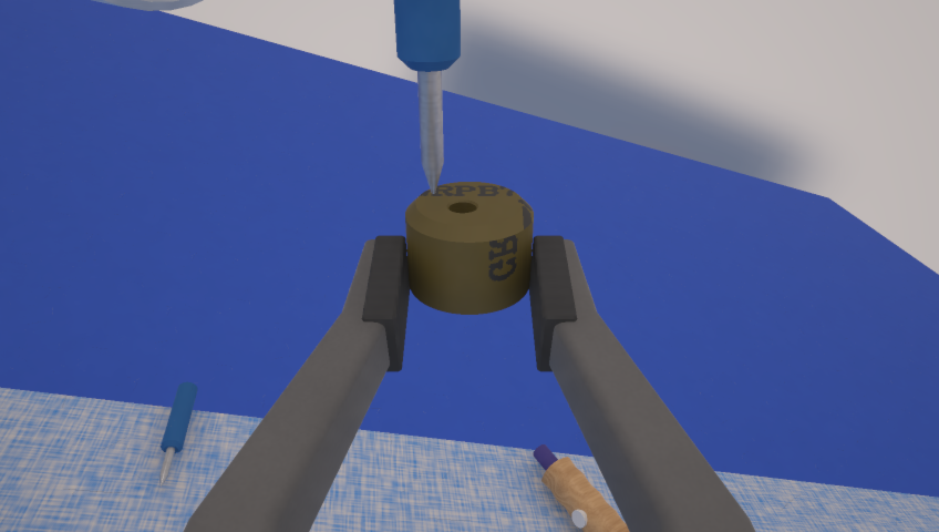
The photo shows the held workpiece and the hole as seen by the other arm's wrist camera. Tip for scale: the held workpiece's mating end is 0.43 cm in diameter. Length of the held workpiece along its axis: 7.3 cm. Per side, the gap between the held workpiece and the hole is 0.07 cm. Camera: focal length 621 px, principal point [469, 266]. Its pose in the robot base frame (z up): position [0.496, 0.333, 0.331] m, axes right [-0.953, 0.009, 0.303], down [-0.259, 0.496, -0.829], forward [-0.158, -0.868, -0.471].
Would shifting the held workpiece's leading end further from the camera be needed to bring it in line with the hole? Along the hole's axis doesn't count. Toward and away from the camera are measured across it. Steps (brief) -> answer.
Tip at [433, 193], hole at [462, 206]
Gap along the axis ≈ 5.3 mm
Pushed straight in, it lands at [434, 217]
Its miss has a component of 11.2 px nearer to the camera
Scale that way ≈ 2.12 px/mm
Offset = 11.2 / 2.12 = 5.3 mm
=> Yes

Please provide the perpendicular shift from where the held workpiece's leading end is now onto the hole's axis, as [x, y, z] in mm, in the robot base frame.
[-5.3, -5.5, 1.7]

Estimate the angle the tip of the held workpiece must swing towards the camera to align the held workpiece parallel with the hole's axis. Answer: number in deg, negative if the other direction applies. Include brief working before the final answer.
If it were straight, the held workpiece would be seen about 66° from end-on
It's seen about 67° from end-on
Its tail end leans 67 - 66 = 1° further from the camera, so its tip points nearer to the camera
=> -1

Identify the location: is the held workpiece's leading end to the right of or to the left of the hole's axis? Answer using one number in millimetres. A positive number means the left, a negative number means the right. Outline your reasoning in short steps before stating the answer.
Tip at [433, 193], hole at [462, 206]
Gap along the axis ≈ 5.3 mm
Pushed straight in, it lands at [434, 217]
Its miss has a component of 28.5 px to the left
Scale that way ≈ 4.94 px/mm
Offset = 28.5 / 4.94 = 5.8 mm
=> +5.8

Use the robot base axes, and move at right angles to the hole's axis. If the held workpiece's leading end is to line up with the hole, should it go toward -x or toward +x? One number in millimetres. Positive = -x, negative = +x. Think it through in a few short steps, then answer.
Move to the right ≈ 5.8 mm, along [-0.95, -0.03, 0.30]
Move further from the camera ≈ 5.3 mm, along [0.03, -1.00, 0.00]
x: 5.8 × -0.95 + 5.3 × 0.03 = -5.4 mm
=> +5.4

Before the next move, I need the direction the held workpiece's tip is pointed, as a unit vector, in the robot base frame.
[-0.31, -0.01, -0.95]

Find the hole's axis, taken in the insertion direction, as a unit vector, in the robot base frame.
[-0.30, -0.01, -0.95]

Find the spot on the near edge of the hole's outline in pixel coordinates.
[462, 212]

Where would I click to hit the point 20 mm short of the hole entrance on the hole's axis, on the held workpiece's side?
[462, 110]

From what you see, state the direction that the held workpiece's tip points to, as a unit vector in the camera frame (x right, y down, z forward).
[0.00, 0.86, 0.50]
